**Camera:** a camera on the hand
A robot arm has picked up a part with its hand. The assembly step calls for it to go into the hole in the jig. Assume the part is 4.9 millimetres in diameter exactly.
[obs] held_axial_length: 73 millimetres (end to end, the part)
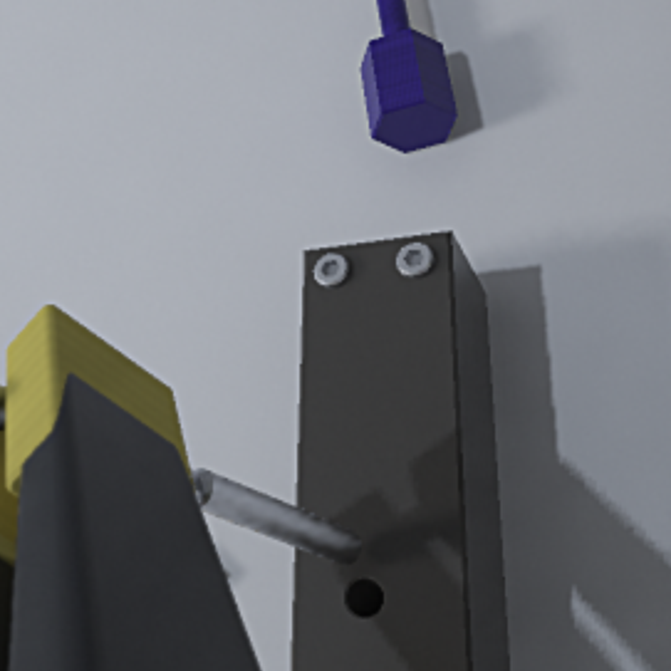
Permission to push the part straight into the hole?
Not yet. Swing the part's rear end 16 deg right and 2 deg up in the image, pivoting on its leading end. Move the part 5.9 mm down in the image. Then guide it straight in.
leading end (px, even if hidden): [348, 547]
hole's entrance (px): [364, 597]
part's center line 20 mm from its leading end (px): [259, 512]
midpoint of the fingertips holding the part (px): [55, 409]
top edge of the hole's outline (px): [361, 577]
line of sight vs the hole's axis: 24 deg
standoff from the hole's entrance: 3.0 mm
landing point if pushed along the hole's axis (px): [355, 554]
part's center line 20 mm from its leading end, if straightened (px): [297, 495]
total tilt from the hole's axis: 16 deg
